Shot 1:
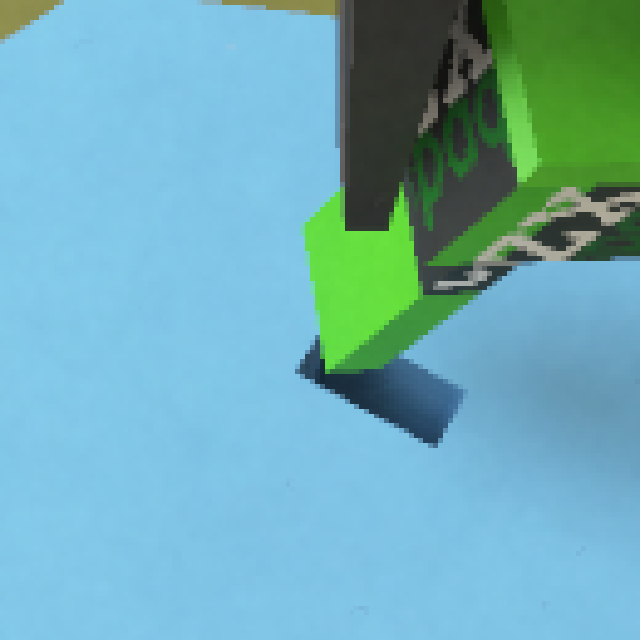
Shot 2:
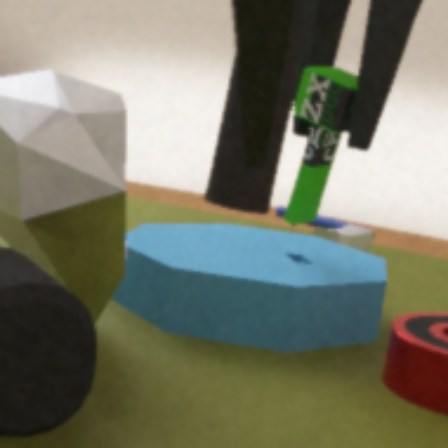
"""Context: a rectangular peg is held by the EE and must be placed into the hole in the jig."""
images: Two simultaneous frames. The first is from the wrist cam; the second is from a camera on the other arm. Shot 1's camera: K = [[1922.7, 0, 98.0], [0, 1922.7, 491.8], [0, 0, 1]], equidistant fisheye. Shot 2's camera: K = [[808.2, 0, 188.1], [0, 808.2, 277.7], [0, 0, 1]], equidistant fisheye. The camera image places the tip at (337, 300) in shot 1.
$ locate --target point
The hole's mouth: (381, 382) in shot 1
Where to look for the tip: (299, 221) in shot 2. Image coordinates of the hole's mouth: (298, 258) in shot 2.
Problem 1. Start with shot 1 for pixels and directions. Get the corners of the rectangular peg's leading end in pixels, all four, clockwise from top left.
(310, 238), (344, 237), (364, 363), (330, 365)
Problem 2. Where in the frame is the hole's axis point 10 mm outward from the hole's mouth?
(392, 342)
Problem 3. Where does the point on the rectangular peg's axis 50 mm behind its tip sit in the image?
(612, 55)
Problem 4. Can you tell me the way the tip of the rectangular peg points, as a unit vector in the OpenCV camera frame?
[-0.23, 0.21, 0.95]
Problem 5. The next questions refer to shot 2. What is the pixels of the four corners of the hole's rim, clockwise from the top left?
(284, 253), (301, 254), (314, 264), (296, 263)
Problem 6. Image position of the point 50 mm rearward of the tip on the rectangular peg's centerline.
(341, 81)
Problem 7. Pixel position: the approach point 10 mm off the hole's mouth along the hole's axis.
(302, 229)
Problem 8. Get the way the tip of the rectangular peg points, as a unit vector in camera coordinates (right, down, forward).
[-0.22, 0.86, 0.46]
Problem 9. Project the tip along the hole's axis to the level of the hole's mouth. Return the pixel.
(294, 254)
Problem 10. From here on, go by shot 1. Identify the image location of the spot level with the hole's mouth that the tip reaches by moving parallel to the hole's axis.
(327, 349)
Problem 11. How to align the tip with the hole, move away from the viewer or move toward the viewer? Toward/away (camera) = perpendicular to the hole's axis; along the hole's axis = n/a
toward
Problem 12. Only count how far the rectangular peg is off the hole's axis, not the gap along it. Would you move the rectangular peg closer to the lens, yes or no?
Yes
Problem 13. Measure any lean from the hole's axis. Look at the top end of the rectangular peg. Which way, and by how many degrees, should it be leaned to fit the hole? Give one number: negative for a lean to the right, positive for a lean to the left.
+16°
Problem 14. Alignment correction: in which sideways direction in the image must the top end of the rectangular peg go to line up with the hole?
Left
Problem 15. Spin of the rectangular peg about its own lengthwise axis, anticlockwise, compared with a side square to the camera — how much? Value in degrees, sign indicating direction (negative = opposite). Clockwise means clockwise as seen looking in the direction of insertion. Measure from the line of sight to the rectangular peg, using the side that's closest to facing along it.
-36
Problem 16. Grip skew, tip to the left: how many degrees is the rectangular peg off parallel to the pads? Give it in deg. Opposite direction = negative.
+13
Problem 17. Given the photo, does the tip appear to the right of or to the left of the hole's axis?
left
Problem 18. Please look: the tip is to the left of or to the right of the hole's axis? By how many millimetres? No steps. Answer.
left, 5.4 mm
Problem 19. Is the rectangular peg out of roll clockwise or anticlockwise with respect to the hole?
clockwise
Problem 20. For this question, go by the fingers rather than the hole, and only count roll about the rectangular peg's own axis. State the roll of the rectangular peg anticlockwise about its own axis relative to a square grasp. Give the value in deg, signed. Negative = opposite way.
+7
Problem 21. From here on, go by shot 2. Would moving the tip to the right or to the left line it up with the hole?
right
